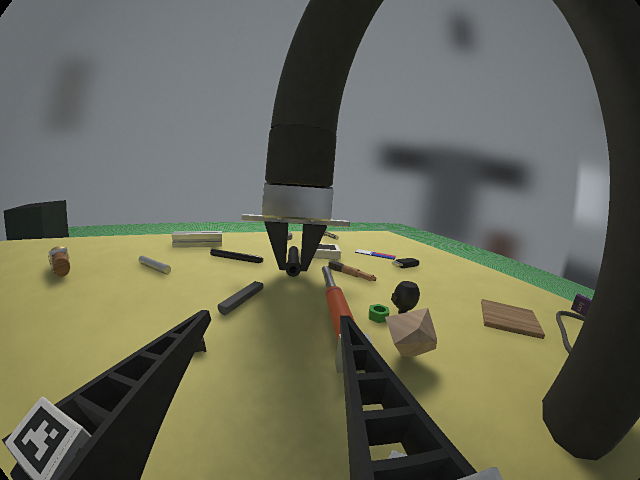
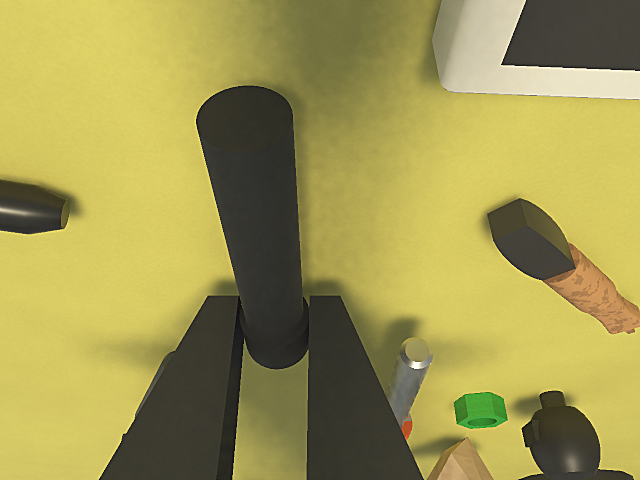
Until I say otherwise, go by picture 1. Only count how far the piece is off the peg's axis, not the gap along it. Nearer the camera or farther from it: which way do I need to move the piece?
Farther from it.
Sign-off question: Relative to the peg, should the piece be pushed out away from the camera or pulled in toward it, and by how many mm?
Out away from the camera, 4.5 mm
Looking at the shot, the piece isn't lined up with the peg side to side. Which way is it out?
Left
